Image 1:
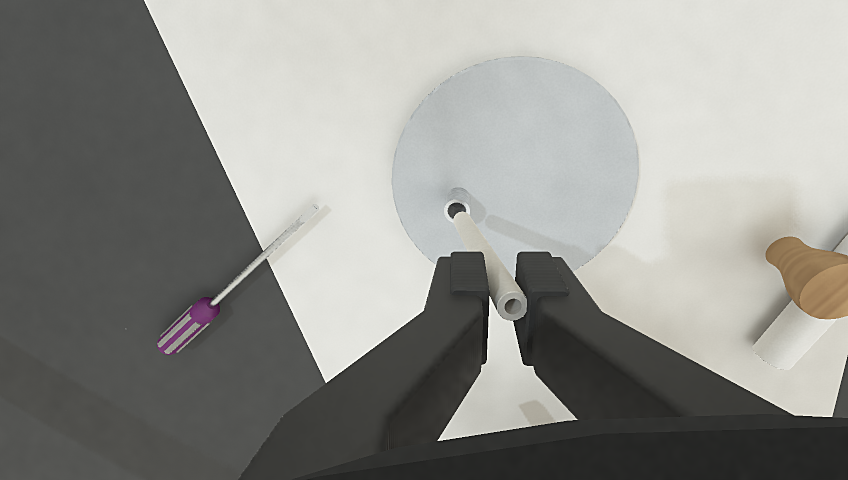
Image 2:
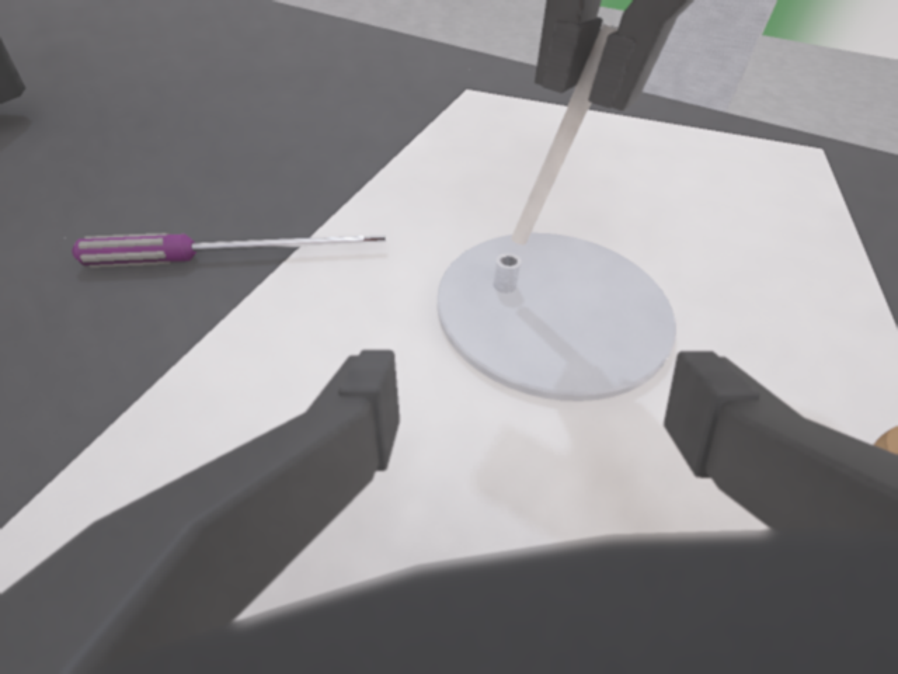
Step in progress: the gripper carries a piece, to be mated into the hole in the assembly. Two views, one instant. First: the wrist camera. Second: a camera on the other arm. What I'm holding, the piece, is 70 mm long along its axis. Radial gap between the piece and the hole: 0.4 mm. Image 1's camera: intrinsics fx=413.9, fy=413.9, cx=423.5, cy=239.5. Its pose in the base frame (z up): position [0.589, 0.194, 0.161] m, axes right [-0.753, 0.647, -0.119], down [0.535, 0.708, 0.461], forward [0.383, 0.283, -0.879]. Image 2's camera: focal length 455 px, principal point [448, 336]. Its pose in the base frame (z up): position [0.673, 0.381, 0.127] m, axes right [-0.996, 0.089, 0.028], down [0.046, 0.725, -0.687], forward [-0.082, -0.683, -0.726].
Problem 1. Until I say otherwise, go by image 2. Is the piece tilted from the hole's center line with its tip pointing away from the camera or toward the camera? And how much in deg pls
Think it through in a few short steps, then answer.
If it were straight, the piece would be seen about 56° from end-on
It's seen about 63° from end-on
Its back end leans 63 - 56 = 7° away from the camera, so its tip points toward the camera
So: toward, 7°
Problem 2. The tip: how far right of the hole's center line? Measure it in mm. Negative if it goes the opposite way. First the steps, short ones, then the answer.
Tip at [518, 240], hole at [508, 260]
Gap along the axis ≈ 10.0 mm
Pushed straight in, it lands at [515, 261]
Its miss has a component of 6.4 px right
Scale that way ≈ 2.56 px/mm
Offset = 6.4 / 2.56 = 2.5 mm
So: 2.5
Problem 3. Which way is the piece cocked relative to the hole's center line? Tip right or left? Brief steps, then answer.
Tip at [518, 240]
50 mm back along its center line: [580, 101]
If it were straight, that would be at [542, 98]
The difference has a component of 39.4 px right
At about 3.37 px/mm, that's 39.4 / 3.37 = 11.7 mm
Its back end leans asin(11.7 / 50) = 14° that way, so its tip points left
So: left
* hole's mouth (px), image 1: [456, 211]
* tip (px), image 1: [462, 220]
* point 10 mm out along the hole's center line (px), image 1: [455, 222]
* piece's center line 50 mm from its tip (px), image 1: [491, 270]
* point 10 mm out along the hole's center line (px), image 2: [512, 239]
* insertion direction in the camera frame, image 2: [-0.03, 0.69, 0.73]
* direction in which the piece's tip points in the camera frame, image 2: [-0.28, 0.70, 0.65]
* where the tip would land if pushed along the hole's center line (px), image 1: [463, 209]
